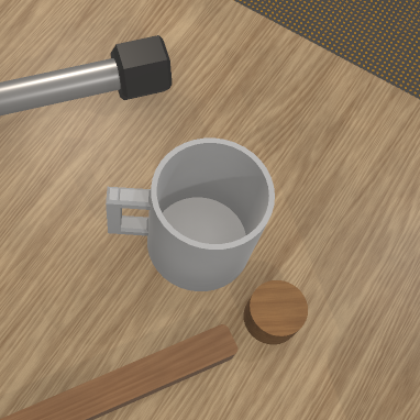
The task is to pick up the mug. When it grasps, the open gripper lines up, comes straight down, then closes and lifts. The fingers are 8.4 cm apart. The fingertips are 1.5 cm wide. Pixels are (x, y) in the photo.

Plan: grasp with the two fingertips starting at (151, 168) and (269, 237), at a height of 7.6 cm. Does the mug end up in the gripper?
Yes
